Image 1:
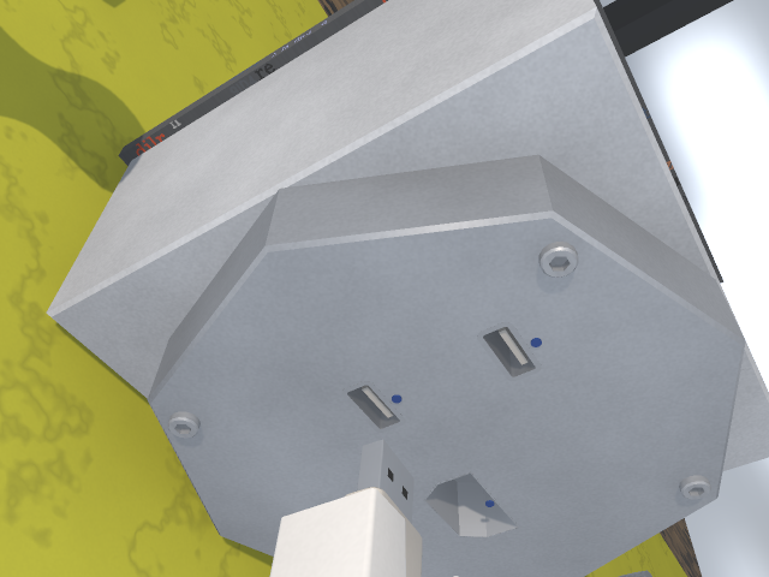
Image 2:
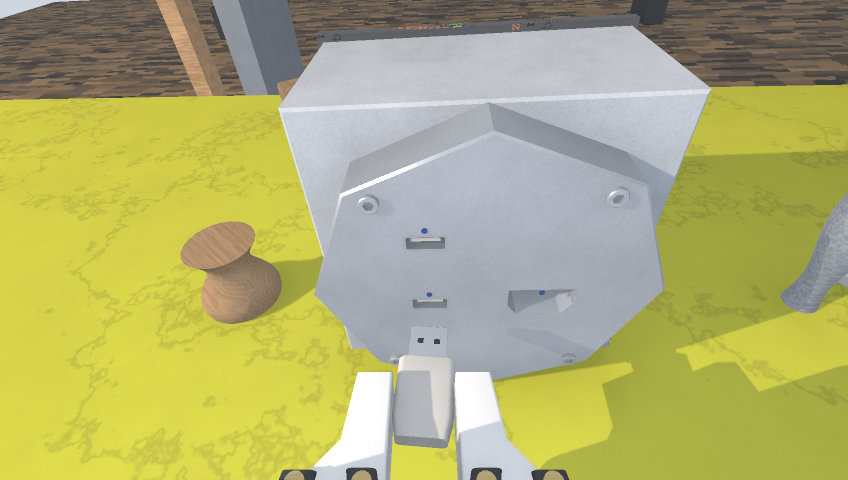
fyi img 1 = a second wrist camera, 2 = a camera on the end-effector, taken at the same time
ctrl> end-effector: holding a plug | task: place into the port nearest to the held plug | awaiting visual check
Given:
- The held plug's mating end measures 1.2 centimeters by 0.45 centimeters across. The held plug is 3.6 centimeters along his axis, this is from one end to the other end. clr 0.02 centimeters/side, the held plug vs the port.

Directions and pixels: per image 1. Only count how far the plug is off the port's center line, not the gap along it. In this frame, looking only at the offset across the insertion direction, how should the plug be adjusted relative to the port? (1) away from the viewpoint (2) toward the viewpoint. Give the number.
1

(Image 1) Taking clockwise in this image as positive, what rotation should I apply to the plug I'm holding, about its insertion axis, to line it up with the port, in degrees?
-3.4°

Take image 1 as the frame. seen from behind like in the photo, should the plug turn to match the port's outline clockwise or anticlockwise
anticlockwise

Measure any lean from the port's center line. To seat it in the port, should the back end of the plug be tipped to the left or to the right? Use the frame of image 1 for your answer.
right

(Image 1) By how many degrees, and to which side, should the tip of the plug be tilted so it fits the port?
2.4° to the left

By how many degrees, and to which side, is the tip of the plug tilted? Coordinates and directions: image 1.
2.4° to the right

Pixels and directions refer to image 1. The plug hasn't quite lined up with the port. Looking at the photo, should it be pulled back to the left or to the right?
It should be pulled back to the left.

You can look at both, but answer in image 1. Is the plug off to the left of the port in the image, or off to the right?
It's off to the right.

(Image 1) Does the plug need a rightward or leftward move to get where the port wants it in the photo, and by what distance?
Leftward, 3.2 mm
